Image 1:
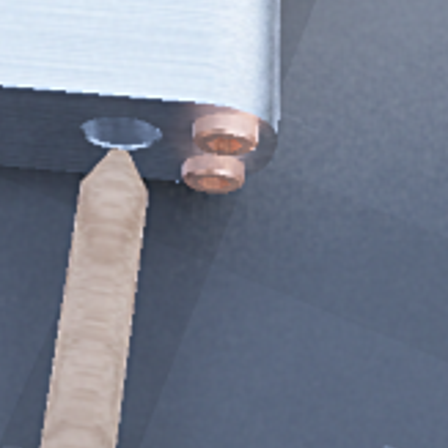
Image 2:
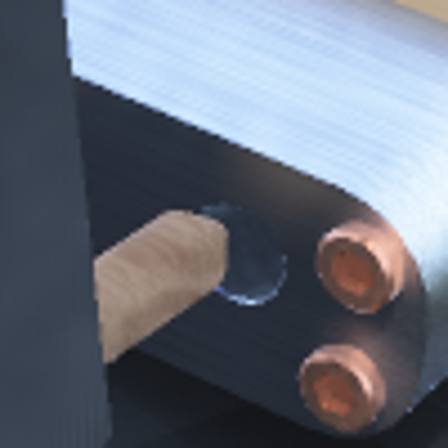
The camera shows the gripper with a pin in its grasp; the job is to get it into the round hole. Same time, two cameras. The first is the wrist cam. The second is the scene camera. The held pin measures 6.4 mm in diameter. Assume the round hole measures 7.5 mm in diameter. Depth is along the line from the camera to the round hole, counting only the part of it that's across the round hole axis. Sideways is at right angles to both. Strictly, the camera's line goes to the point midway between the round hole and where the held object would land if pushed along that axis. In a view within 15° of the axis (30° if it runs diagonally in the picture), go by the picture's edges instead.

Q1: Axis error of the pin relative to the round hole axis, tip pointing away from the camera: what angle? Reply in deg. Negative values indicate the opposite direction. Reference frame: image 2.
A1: -1.9
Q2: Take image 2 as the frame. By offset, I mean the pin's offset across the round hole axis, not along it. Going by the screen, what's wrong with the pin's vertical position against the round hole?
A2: It's high
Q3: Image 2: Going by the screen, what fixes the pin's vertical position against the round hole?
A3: Bring it lower
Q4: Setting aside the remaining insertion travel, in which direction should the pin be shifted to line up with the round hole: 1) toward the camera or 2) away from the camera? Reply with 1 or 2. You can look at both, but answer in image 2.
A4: 2
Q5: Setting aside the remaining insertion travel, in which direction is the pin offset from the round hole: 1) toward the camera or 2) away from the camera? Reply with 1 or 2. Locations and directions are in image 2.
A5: 1
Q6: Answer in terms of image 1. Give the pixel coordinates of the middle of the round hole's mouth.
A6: (120, 133)
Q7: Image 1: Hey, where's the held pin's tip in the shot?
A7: (119, 152)
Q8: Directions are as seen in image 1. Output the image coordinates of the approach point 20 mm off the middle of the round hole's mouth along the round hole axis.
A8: (104, 332)
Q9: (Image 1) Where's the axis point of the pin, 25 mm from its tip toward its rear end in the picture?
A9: (82, 416)
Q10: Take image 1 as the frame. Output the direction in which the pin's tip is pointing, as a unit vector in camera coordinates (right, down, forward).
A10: [0.14, -0.87, 0.47]
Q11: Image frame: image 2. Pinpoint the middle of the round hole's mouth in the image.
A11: (236, 253)
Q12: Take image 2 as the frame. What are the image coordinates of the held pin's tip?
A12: (217, 231)
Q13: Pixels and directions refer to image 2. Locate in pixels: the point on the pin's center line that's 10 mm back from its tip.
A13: (138, 285)
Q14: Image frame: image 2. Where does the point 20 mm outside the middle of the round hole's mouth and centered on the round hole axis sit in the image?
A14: (92, 368)
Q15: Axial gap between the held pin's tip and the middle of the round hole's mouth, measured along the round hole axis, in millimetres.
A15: 3.5 mm
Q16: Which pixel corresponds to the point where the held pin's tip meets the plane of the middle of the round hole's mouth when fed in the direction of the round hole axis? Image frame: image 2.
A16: (241, 212)
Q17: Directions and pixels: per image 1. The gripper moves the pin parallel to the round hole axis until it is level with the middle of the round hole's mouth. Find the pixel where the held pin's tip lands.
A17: (121, 119)
